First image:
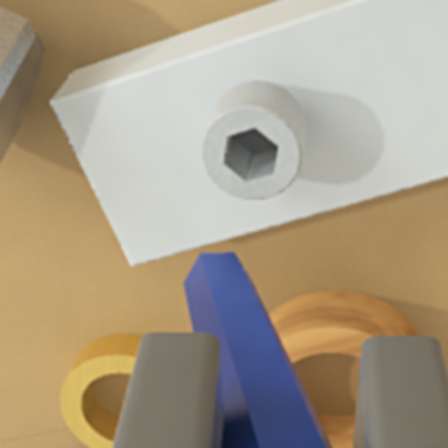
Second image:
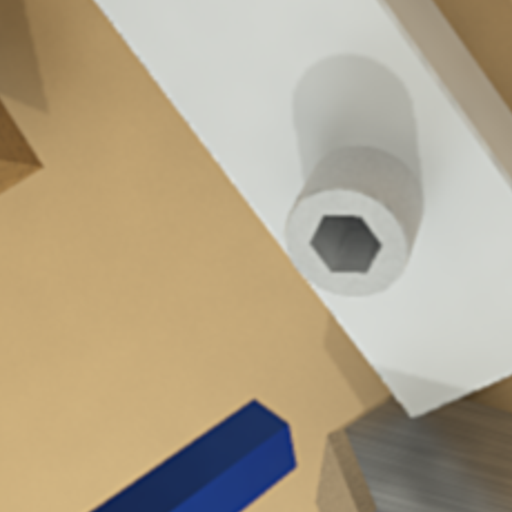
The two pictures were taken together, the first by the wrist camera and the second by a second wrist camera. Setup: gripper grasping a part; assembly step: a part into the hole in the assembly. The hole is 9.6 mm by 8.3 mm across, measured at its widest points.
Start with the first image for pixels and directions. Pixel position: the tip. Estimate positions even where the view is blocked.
(217, 281)
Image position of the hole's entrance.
(250, 155)
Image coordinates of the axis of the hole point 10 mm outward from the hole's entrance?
(242, 182)
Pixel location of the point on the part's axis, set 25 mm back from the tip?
(236, 336)
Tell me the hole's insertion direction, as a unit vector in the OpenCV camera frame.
[0.09, -0.53, 0.85]
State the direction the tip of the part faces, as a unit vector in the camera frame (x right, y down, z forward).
[-0.15, -0.25, 0.96]
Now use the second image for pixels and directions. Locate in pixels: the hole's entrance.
(345, 244)
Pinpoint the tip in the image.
(265, 438)
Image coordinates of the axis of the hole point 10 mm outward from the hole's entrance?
(326, 287)
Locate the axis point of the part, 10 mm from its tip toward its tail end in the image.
(200, 487)
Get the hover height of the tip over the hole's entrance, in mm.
38
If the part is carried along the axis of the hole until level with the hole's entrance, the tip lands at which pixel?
(350, 241)
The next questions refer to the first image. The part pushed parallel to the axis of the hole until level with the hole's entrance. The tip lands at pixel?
(252, 159)
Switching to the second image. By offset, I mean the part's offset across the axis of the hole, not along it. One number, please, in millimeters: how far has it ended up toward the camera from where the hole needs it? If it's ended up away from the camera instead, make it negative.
+1 mm
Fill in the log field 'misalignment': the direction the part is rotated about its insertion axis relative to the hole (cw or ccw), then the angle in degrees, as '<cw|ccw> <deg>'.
cw 21
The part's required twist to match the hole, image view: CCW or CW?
CCW
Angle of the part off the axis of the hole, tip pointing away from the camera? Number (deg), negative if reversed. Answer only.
+1
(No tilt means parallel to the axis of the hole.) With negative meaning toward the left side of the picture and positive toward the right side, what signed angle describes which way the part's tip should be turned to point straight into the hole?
-22°
